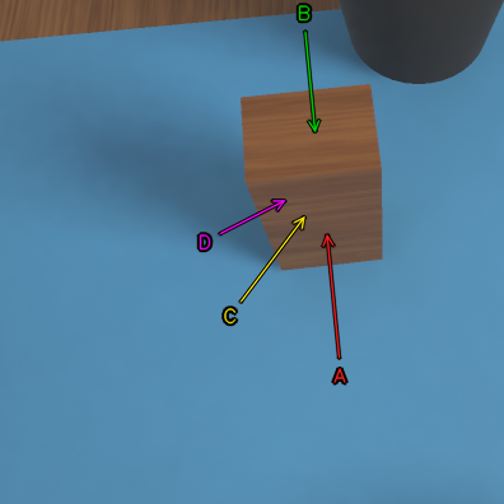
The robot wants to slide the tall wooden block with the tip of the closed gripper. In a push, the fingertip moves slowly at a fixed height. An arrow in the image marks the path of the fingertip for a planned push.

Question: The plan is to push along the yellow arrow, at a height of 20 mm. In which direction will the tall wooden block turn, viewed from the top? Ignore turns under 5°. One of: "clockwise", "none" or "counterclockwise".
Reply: clockwise
